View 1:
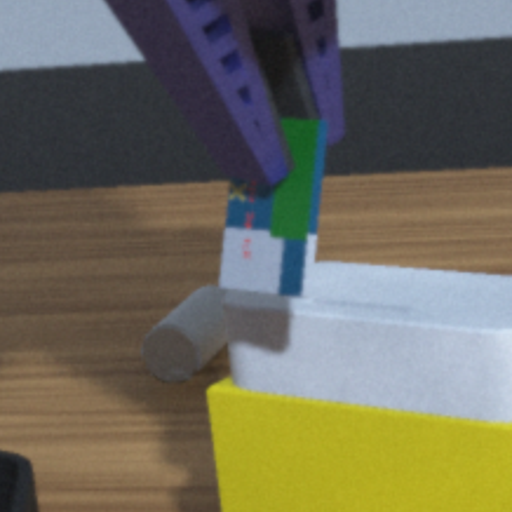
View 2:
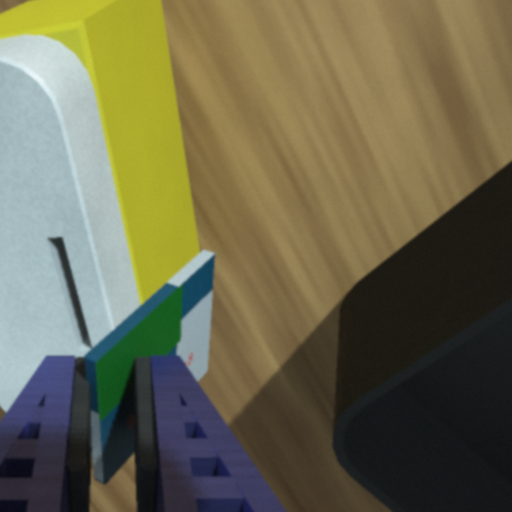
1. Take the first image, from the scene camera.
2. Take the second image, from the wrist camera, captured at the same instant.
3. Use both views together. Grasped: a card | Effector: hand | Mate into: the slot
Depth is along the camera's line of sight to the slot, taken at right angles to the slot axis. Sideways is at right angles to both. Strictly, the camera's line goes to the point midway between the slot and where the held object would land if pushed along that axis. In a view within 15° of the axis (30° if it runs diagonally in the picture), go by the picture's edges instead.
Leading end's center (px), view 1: [263, 293]
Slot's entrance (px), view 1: [357, 305]
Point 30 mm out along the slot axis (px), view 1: [340, 154]
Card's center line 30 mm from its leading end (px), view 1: [280, 130]
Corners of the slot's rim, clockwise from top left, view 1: [302, 302], [311, 297], [414, 307], [405, 312]
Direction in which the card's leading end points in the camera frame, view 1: [-0.10, 0.99, -0.06]
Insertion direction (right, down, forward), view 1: [0.10, 0.97, 0.20]
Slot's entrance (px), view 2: [71, 296]
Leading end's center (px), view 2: [206, 313]
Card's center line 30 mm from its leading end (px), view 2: [103, 417]
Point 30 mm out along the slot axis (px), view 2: [10, 388]
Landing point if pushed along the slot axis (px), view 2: [216, 282]
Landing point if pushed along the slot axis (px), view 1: [270, 349]
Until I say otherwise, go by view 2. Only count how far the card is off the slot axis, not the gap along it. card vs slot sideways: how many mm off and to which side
23 mm, right
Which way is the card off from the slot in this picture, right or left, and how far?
Right, 23 mm
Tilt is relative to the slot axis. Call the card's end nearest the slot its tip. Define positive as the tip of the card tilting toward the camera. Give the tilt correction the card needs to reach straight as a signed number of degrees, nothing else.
-11
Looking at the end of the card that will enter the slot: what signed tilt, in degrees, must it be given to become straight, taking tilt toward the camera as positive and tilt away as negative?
-11°
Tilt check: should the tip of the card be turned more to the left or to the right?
left
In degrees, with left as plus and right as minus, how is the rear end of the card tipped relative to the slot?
+16°
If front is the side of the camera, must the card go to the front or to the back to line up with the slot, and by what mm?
To the back, 18 mm.
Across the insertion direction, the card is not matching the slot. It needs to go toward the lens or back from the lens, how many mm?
Back from the lens, 18 mm.
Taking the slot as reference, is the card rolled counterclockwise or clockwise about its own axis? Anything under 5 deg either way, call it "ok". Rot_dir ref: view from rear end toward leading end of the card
Clockwise
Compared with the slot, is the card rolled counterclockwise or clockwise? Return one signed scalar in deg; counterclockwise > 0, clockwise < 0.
-12
